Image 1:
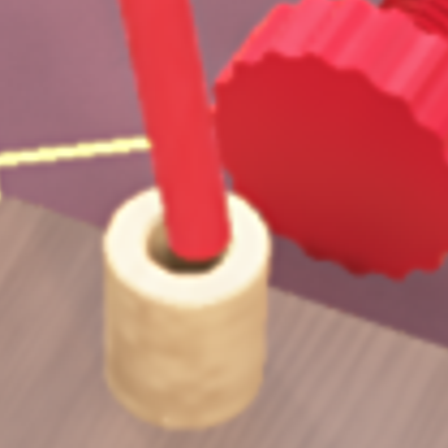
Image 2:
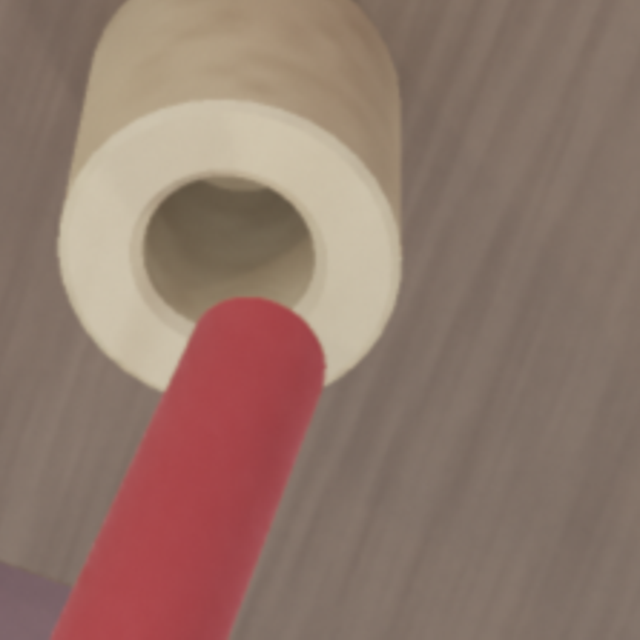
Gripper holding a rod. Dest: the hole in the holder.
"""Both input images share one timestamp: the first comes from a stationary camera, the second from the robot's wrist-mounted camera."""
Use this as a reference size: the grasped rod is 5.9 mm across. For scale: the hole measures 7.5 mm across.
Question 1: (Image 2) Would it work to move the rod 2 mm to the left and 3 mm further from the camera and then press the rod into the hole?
No. That move goes the wrong way. Swing the rod's tail end 9° to the right, pivoting on its tip. Shift the rod 2 mm to the left and 3 mm nearer to the camera. Then slide it straight in.
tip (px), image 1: (200, 234)
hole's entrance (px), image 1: (187, 241)
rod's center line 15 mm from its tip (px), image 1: (176, 114)
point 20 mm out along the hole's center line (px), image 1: (191, 82)
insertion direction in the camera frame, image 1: [0.00, 0.74, 0.68]
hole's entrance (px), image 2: (227, 259)
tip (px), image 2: (257, 359)
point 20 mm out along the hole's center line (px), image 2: (205, 495)
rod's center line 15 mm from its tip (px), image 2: (181, 539)
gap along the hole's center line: 4 mm
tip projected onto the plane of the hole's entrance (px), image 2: (260, 316)
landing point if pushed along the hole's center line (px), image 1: (199, 264)

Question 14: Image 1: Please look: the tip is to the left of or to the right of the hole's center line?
right

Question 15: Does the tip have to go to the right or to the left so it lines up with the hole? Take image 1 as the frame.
left
